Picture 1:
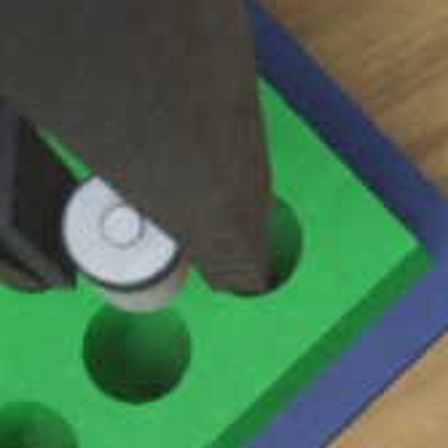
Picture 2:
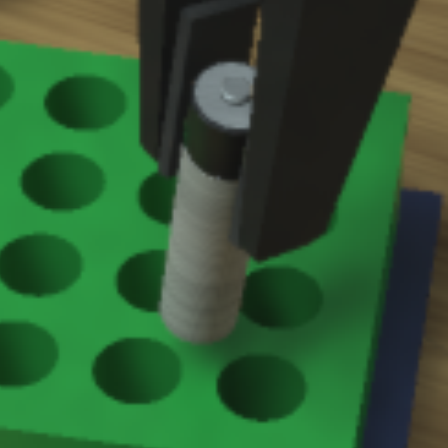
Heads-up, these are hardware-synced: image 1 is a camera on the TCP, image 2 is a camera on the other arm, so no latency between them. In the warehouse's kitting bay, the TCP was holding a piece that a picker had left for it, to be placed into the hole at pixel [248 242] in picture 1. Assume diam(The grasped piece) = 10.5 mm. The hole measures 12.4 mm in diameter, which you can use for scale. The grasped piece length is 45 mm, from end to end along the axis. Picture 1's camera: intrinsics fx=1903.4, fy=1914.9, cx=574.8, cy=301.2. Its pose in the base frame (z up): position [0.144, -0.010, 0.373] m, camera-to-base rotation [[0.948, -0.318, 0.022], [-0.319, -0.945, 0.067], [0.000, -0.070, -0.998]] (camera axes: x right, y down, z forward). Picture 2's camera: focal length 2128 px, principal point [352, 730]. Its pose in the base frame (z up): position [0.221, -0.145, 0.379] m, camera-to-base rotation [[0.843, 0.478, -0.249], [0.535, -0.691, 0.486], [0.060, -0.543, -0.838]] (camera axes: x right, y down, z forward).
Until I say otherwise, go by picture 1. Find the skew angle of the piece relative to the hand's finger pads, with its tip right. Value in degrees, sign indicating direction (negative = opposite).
-10.6
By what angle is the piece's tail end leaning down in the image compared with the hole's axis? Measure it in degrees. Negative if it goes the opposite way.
1.0
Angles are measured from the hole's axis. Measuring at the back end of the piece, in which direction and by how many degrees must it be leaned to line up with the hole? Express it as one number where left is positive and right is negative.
+10.9°
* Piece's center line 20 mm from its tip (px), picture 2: [214, 221]
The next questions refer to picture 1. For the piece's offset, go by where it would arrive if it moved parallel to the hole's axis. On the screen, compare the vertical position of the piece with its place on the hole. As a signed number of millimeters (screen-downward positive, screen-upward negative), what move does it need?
-3 mm
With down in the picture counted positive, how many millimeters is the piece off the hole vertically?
3 mm
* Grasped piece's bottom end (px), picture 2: [198, 312]
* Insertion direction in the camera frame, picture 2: [-0.06, 0.54, 0.84]
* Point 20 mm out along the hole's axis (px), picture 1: [214, 222]
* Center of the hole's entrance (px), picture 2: [261, 387]
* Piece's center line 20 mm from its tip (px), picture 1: [133, 248]
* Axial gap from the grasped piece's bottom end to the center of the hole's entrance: 7 mm
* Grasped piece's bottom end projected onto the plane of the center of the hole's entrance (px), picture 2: [198, 350]
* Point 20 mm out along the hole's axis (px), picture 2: [265, 281]
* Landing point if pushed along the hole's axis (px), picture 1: [155, 269]
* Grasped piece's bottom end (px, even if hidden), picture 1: [140, 263]
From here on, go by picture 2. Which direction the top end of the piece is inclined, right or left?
It is inclined to the right.
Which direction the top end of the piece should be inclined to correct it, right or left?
It should be inclined to the left.
